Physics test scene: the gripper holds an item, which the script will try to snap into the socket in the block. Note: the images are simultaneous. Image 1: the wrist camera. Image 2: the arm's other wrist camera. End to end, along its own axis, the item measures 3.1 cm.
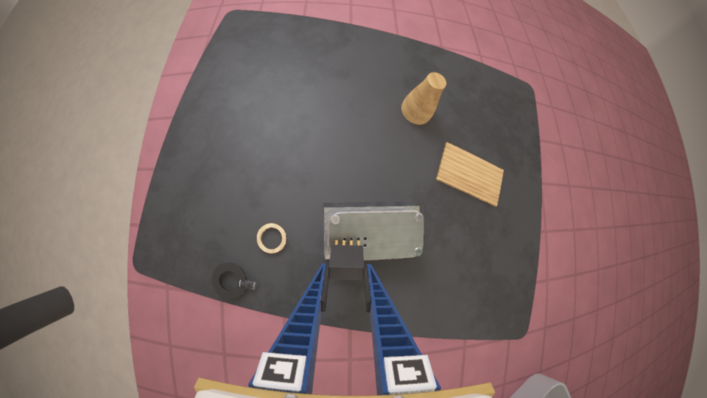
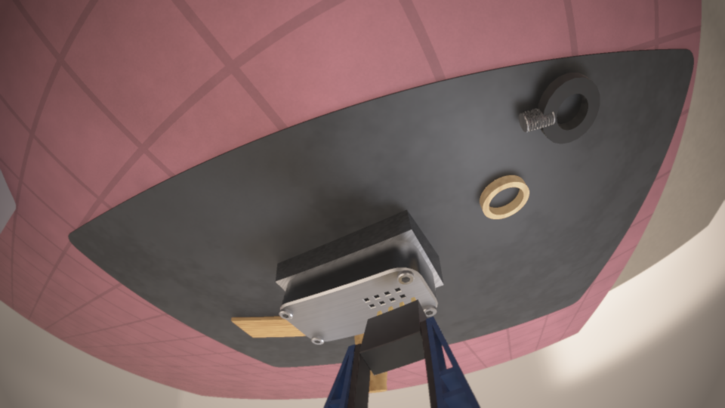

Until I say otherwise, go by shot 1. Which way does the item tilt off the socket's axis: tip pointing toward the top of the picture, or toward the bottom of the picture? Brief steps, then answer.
Tip at [347, 244]
30 mm back along its center line: [346, 272]
If it were straight, that would be at [353, 254]
The difference has a component of 19.4 px toward the bottom of the picture
At about 1.56 px/mm, that's 19.4 / 1.56 = 12.4 mm
Its back end leans asin(12.4 / 30) = 24° that way, so its tip points toward the top of the picture
=> Up

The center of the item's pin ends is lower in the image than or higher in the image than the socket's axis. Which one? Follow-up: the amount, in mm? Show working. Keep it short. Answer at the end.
Tip at [347, 244], socket at [355, 242]
Gap along the axis ≈ 8.4 mm
Pushed straight in, it lands at [346, 241]
Its miss has a component of 0.9 px toward the top of the picture
Scale that way ≈ 1.33 px/mm
Offset = 0.9 / 1.33 = 0.7 mm
=> Higher, 0.7 mm

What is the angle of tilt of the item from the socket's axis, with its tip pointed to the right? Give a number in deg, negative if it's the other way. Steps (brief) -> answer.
Tip at [347, 244]
30 mm back along its center line: [346, 272]
If it were straight, that would be at [353, 254]
The difference has a component of 6.2 px to the left
At about 1.62 px/mm, that's 6.2 / 1.62 = 3.8 mm
Its back end leans asin(3.8 / 30) = 7° that way, so its tip points to the right
=> 7
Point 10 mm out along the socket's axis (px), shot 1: [357, 245]
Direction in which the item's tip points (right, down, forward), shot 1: [0.02, -0.46, 0.89]
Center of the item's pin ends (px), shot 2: [399, 310]
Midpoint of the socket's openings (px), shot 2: [384, 298]
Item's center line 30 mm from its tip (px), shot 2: [396, 353]
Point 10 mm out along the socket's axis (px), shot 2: [384, 317]
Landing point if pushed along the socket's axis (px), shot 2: [398, 295]

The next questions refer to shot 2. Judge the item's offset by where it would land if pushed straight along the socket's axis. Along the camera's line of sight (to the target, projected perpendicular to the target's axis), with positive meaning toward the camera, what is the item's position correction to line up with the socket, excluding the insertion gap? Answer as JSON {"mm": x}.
{"mm": -2.1}

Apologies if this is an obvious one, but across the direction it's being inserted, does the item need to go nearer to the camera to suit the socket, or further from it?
further

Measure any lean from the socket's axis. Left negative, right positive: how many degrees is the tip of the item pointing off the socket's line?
3°

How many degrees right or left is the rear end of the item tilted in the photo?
3° left.
